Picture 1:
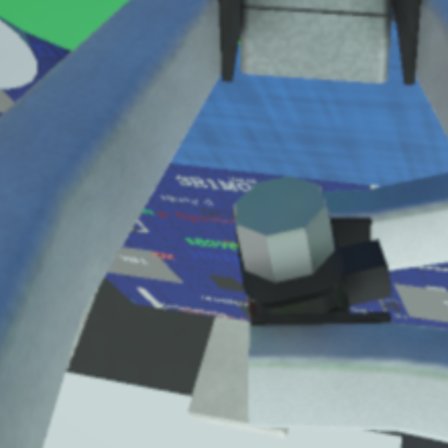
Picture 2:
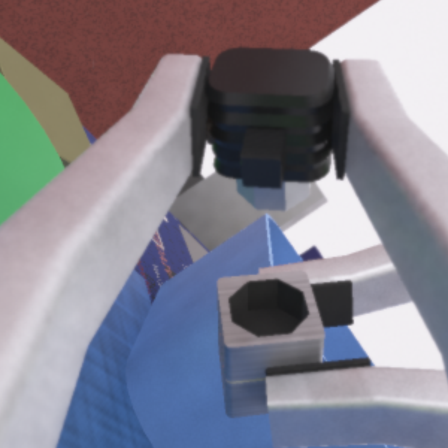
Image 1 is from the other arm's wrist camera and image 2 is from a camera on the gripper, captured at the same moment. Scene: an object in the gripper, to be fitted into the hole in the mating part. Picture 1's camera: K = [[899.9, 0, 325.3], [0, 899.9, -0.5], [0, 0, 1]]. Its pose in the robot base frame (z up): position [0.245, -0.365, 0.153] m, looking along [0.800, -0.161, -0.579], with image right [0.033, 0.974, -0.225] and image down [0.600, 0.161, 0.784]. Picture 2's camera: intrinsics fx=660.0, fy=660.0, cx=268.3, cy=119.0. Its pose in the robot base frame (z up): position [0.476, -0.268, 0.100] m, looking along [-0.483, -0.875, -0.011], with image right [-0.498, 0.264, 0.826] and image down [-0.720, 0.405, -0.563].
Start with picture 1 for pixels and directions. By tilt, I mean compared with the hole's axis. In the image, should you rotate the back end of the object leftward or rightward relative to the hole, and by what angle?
Leftward, 9°
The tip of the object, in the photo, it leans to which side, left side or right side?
left
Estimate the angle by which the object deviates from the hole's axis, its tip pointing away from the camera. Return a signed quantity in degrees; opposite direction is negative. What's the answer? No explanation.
-4
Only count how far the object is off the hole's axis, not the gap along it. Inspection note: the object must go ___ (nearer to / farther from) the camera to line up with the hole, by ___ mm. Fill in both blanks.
Farther from, 1.1 mm
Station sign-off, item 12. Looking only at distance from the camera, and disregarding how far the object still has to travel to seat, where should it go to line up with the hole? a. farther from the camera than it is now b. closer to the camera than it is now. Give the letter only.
a
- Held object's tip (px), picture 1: (279, 204)
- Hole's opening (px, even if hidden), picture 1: (320, 47)
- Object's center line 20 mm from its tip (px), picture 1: (295, 290)
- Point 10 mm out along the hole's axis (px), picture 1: (318, 101)
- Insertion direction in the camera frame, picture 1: [0.03, -0.93, -0.37]
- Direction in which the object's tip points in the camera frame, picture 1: [-0.13, -0.89, -0.43]
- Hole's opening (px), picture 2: (268, 306)
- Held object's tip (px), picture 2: (274, 186)
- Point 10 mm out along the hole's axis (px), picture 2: (269, 273)
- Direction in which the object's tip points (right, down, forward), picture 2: [0.04, 0.79, 0.61]
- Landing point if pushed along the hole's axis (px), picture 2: (271, 287)
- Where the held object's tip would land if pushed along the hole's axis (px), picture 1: (281, 49)
